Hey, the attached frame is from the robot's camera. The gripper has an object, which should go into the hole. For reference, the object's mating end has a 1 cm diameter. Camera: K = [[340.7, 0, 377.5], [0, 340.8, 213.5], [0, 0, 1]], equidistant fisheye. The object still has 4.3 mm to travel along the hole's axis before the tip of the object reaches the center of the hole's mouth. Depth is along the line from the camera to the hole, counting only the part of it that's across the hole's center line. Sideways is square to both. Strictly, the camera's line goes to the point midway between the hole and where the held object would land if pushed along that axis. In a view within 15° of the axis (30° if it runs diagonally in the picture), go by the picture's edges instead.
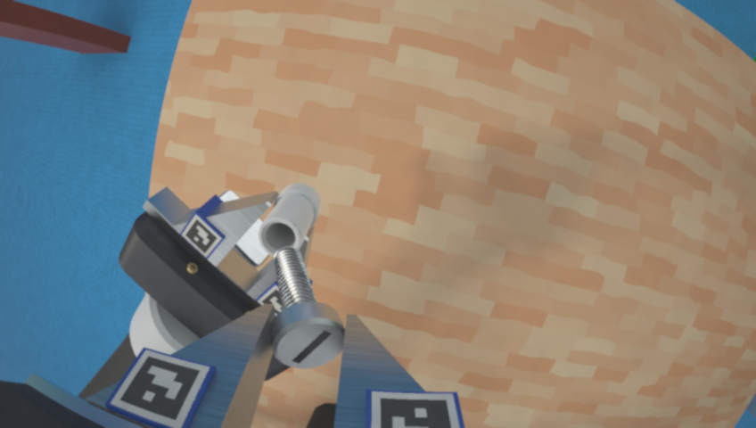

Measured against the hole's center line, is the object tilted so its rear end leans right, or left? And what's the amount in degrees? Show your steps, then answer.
Leading end at [287, 257]
30 mm back along its center line: [303, 321]
If it were straight, that would be at [262, 313]
The difference has a component of 40.6 px right
At about 3.8 px/mm, that's 40.6 / 3.8 = 10.7 mm
Its rear end leans asin(10.7 / 30) = 21° that way, so its leading end points left
Final answer: right, 21 deg
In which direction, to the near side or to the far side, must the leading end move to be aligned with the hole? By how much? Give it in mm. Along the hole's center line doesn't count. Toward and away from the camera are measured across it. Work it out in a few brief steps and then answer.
Leading end at [287, 257], hole at [279, 238]
Gap along the axis ≈ 4.3 mm
Pushed straight in, it lands at [290, 251]
Its miss has a component of 6.2 px to the far side
Scale that way ≈ 2.48 px/mm
Offset = 6.2 / 2.48 = 2.5 mm
Final answer: near side, 2.5 mm
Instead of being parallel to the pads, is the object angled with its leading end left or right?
left
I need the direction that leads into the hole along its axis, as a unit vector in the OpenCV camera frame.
[0.00, -0.38, 0.93]
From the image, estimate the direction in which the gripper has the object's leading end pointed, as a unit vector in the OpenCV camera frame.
[-0.35, -0.46, 0.82]
